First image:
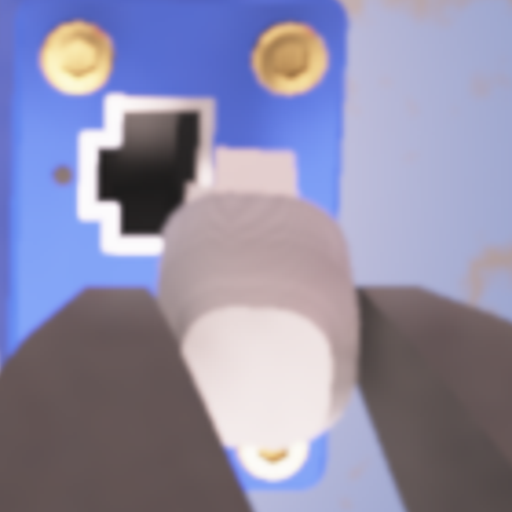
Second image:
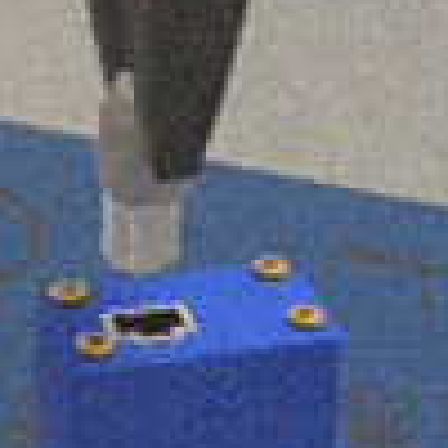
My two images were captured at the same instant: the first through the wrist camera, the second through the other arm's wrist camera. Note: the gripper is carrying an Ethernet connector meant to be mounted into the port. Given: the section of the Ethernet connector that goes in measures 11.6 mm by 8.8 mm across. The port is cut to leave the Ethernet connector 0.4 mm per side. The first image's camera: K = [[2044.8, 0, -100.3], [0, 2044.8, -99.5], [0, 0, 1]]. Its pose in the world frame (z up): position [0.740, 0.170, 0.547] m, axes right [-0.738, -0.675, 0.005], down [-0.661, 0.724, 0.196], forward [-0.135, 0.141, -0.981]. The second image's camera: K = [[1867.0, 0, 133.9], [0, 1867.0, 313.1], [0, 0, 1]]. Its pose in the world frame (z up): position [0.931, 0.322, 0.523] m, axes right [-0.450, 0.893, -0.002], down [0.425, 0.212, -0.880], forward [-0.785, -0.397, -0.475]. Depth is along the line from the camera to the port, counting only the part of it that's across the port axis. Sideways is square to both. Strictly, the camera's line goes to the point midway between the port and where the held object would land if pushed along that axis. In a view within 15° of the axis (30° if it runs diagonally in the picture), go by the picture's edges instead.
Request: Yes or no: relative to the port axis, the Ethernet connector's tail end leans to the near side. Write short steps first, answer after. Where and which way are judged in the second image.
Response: If it were straight, the Ethernet connector would be seen about 63° from end-on
It's seen about 54° from end-on
Its tail end leans 63 - 54 = 9° to the near side, so its leading end points to the far side
So: Yes

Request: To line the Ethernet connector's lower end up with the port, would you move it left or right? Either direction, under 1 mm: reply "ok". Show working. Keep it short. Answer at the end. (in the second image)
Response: Leading end at (139, 255), port at (148, 321)
Gap along the axis ≈ 9.2 mm
Pushed straight in, it lands at (139, 302)
Its miss has a component of 9.0 px left
Scale that way ≈ 5.83 px/mm
Offset = 9.0 / 5.83 = 1.5 mm
So: Right

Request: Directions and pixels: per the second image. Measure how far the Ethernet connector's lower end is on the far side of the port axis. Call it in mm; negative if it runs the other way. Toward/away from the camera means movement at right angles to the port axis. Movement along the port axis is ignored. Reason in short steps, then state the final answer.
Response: The second image: leading end at (139, 255), port at (148, 321)
The first image: leading end at (251, 214), port at (158, 175)
Let g be the gap along the axis, d the offset away from the second image's camera, and s the offset to the right in the second image
s ≈ -1.5 mm
In the second image it looks 11.3 mm out along the axis: 0.88 g + 0.48 d = 11.3
In the first image it looks 6.2 mm across the axis (right is positive): 0.79 d - 0.61 s = 6.2
Solving: g = 9.2 mm, d = 6.7 mm
So: +6.7

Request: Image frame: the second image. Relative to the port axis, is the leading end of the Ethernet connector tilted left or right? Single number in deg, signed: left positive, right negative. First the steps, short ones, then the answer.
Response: Leading end at (139, 255)
10 mm back along its center line: (142, 206)
If it were straight, that would be at (139, 201)
The difference has a component of 3.1 px right
At about 5.96 px/mm, that's 3.1 / 5.96 = 0.5 mm
Its tail end leans asin(0.5 / 10) = 3° that way, so its leading end points left
So: +3
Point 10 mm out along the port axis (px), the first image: (173, 213)
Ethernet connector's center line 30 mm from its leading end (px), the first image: (254, 359)
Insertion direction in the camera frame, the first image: [0.00, -0.20, 0.98]
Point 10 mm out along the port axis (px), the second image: (148, 268)
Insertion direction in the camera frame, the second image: [0.00, 0.88, 0.48]
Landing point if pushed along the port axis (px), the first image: (234, 178)
